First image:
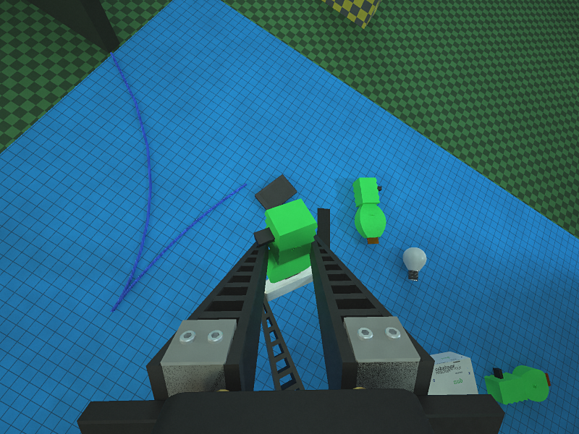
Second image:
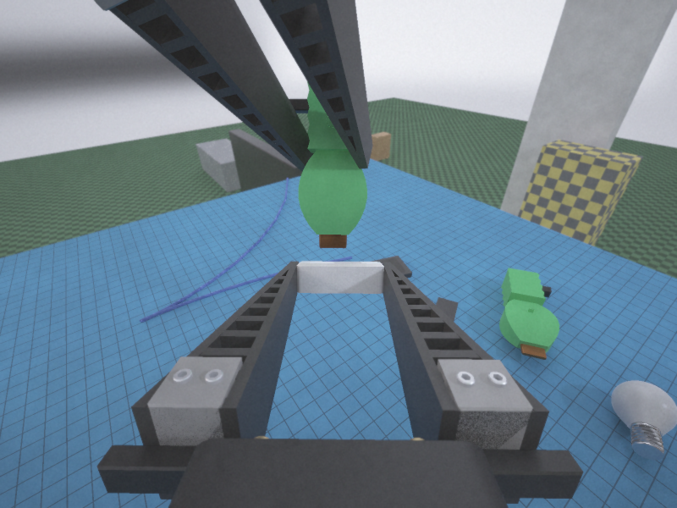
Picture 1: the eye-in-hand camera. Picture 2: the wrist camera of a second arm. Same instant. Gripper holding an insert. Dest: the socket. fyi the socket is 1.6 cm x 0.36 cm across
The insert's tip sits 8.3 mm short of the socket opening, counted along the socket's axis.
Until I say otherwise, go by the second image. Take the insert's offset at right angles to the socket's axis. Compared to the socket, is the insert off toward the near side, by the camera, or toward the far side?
Toward the near side, 4 mm.

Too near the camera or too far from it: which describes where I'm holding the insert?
Too near the camera.

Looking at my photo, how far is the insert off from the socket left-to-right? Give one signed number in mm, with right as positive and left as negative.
-8 mm

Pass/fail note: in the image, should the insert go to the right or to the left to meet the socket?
To the right

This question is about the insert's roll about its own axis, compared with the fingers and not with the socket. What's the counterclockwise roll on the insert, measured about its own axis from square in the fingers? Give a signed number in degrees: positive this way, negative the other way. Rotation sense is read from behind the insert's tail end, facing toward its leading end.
25

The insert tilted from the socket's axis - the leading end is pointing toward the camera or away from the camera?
Away
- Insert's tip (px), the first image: (285, 277)
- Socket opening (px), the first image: (292, 274)
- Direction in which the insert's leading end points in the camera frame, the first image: [-0.04, 0.59, 0.81]
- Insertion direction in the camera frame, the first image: [0.01, 0.67, 0.74]
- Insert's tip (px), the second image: (332, 247)
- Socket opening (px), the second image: (346, 262)
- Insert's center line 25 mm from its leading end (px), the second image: (333, 200)
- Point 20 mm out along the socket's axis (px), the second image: (347, 225)
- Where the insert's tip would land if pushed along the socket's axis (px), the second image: (332, 263)
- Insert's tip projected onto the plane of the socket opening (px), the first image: (286, 282)

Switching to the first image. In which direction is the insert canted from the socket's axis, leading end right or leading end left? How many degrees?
3° left

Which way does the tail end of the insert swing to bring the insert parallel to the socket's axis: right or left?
Left
